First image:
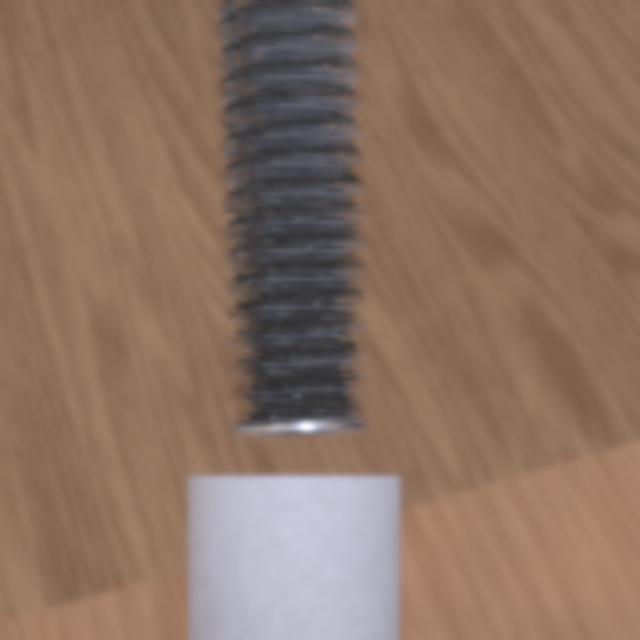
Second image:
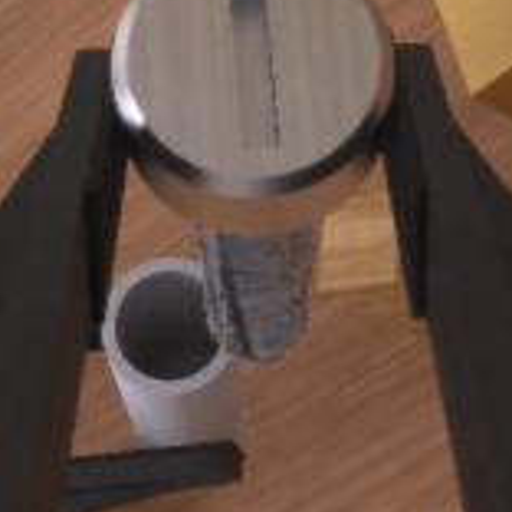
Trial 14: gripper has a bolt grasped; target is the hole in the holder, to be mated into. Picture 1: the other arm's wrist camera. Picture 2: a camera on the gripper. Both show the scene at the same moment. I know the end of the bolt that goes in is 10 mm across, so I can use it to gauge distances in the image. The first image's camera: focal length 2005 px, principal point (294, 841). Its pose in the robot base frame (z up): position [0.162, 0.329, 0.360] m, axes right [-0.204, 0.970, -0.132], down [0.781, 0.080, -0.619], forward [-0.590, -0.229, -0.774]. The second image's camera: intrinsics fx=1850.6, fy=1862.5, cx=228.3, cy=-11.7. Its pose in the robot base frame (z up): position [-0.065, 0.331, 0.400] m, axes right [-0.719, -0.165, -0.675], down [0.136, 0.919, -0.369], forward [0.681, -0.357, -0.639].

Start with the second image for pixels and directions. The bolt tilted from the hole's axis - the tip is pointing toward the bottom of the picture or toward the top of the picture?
down
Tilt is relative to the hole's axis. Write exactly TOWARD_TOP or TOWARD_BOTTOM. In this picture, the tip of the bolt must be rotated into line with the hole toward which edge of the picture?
TOWARD_TOP
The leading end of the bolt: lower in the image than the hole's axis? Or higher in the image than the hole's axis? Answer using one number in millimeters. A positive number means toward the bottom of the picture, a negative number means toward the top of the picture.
0
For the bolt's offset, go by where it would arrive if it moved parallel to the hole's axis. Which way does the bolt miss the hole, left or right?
right
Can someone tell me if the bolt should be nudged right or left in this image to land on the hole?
It should be nudged left.
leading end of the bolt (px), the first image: (301, 435)
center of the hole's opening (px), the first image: (294, 475)
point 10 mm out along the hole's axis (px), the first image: (294, 314)
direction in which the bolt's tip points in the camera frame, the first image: [0.03, 0.98, 0.17]
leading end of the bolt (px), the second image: (257, 316)
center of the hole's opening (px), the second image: (169, 325)
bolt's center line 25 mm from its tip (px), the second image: (256, 235)
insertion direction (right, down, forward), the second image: [0.02, 0.40, 0.92]
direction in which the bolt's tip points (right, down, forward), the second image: [0.02, 0.43, 0.90]
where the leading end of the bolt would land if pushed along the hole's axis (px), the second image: (258, 323)
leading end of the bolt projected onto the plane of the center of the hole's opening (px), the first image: (301, 475)
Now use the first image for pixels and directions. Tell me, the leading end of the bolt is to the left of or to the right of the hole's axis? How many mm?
0 mm
